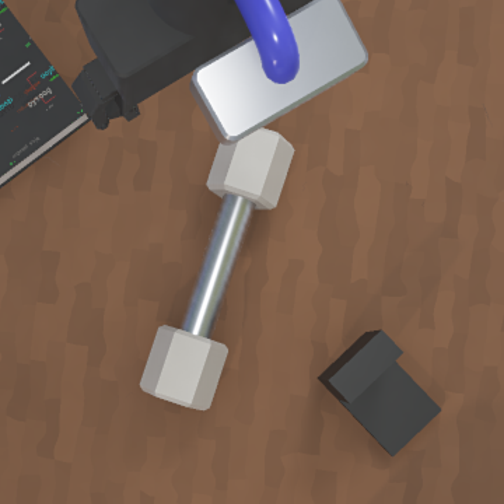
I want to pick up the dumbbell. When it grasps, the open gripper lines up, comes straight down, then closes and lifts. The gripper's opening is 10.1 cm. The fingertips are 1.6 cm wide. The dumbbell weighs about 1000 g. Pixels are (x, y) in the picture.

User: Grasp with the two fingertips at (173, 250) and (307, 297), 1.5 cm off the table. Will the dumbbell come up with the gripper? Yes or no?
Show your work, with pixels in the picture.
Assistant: Way in: clear.
The fingers overlap it by 1.9 cm from their tips.
Width at the pads: 2.3 cm
Once gripped, the pads press on it head-on.
Weight: about 1000 g
Center of mass: (217, 267), 0.2 cm horizontally from the middle of where it's gripped
The pads can hold that.
Answer: Yes
